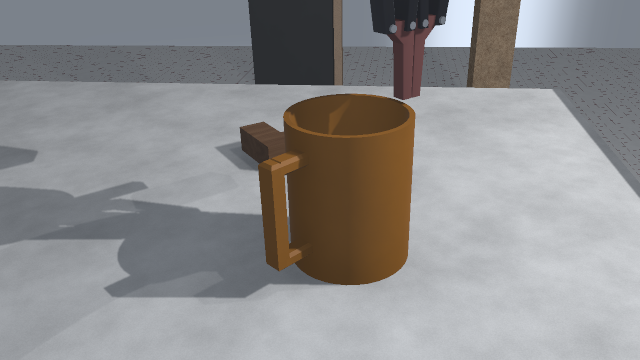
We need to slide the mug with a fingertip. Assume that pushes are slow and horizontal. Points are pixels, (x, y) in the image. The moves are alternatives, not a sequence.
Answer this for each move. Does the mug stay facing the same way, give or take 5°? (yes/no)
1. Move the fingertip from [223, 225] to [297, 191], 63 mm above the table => yes
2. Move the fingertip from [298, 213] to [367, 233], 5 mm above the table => no
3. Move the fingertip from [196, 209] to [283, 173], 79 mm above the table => yes
